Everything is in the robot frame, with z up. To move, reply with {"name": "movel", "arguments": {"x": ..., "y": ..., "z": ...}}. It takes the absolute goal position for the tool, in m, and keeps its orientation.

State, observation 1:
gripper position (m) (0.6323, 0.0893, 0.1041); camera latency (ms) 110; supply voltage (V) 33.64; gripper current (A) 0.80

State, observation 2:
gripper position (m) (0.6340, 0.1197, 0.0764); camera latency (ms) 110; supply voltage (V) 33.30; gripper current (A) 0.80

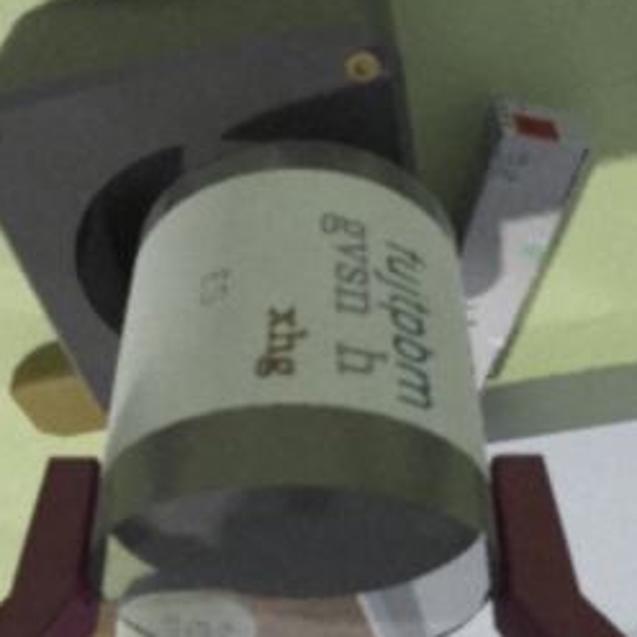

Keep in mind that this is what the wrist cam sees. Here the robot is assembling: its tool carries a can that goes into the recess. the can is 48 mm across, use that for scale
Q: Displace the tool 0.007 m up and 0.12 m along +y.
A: {"name": "movel", "arguments": {"x": 0.6340, "y": 0.2397, "z": 0.0834}}
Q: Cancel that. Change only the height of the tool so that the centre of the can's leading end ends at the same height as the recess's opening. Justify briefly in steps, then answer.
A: Now at (0.6340, 0.1197, 0.0764)
Move by (0.0000, 0.0000, -0.0039)
x: 0.6340 + 0.0000 = 0.6340
y: 0.1197 + 0.0000 = 0.1197
z: 0.0764 - 0.0039 = 0.0725
Answer: {"name": "movel", "arguments": {"x": 0.6340, "y": 0.1197, "z": 0.0725}}
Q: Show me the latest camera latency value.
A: 110 ms
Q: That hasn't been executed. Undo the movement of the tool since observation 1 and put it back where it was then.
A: {"name": "movel", "arguments": {"x": 0.6323, "y": 0.0893, "z": 0.1041}}
